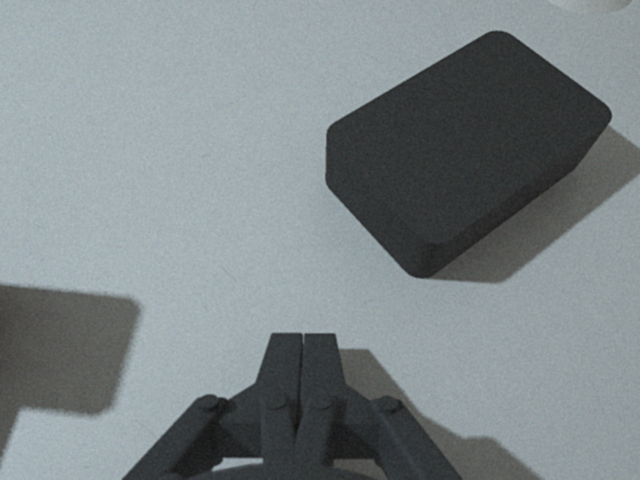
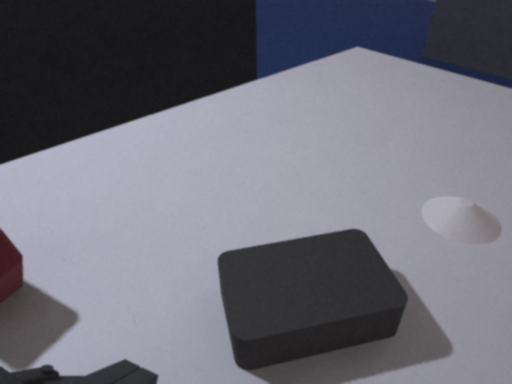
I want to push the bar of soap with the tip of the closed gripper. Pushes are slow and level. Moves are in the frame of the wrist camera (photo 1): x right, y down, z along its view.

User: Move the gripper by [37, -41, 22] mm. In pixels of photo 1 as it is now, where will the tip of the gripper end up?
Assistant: [416, 210]

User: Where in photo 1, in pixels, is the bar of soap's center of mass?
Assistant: [461, 147]

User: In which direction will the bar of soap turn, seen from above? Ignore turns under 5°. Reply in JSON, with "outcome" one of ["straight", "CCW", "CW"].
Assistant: {"outcome": "straight"}

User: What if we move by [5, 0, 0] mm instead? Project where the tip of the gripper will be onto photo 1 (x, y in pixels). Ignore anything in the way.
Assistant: [320, 348]

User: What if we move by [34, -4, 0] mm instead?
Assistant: [421, 334]
